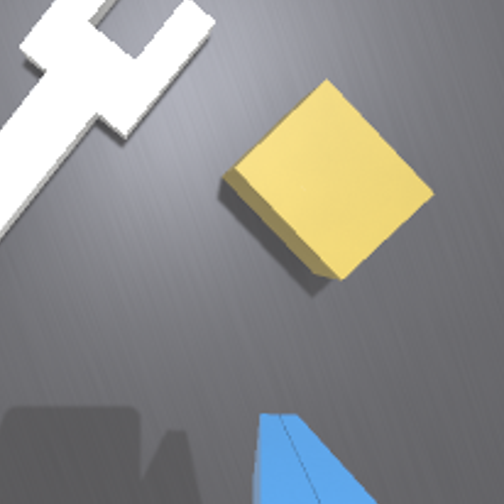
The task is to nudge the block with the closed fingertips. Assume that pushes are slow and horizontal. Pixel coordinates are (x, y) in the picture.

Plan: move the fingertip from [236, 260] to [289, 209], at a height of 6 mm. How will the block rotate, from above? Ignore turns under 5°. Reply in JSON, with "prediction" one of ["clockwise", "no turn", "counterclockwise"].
{"prediction": "no turn"}
